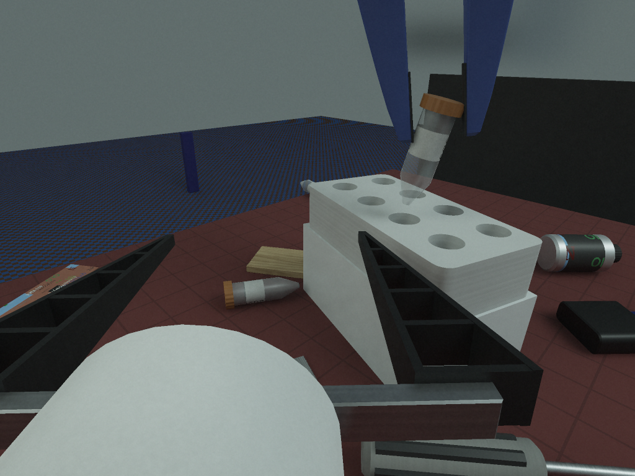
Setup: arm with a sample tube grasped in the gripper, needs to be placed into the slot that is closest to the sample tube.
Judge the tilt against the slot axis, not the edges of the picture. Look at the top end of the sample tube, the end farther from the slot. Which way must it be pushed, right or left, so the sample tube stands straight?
Left
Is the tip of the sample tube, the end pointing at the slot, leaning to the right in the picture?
No
